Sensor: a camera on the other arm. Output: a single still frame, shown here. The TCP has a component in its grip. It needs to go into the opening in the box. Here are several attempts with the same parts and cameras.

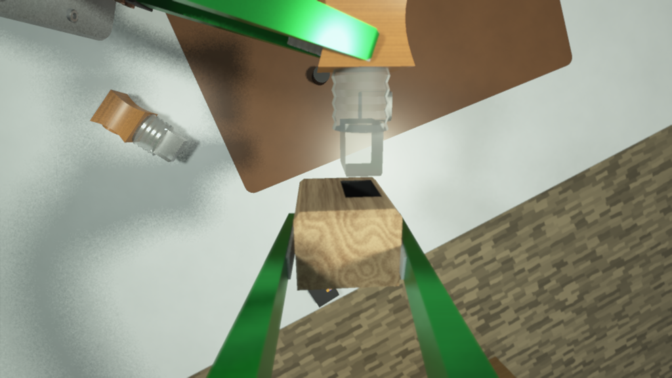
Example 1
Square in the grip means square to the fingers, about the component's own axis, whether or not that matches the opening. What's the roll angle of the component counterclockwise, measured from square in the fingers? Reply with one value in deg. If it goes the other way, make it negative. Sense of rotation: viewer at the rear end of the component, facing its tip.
0

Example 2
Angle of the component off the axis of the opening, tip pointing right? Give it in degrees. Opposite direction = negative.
0

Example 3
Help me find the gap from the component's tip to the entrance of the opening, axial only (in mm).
8.4 mm

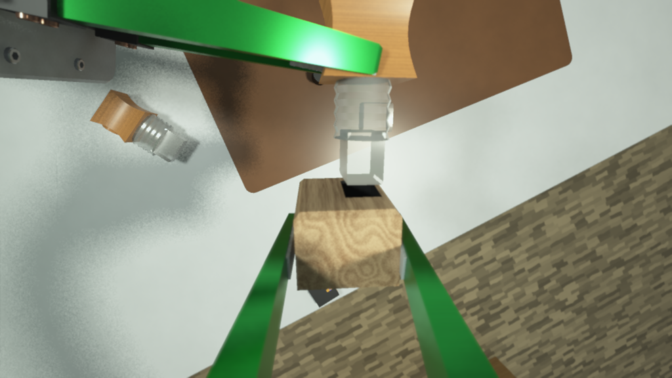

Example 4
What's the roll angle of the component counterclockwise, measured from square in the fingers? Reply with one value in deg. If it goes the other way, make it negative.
0

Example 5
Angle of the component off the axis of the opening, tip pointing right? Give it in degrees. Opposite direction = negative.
-1

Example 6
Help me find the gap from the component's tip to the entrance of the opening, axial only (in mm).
4.1 mm

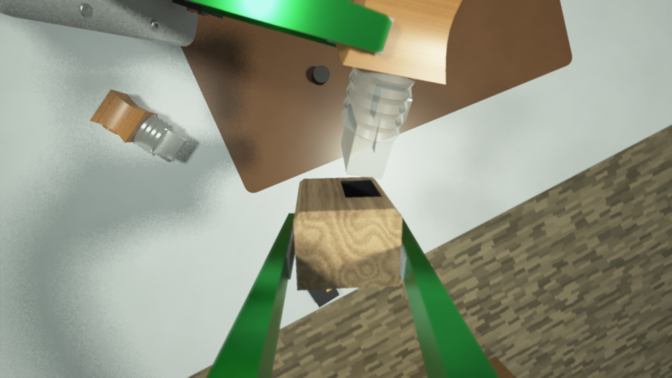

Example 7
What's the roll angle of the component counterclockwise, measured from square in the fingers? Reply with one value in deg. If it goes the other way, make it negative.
24

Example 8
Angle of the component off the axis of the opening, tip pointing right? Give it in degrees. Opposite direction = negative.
-13

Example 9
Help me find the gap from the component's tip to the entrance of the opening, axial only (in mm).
12.3 mm
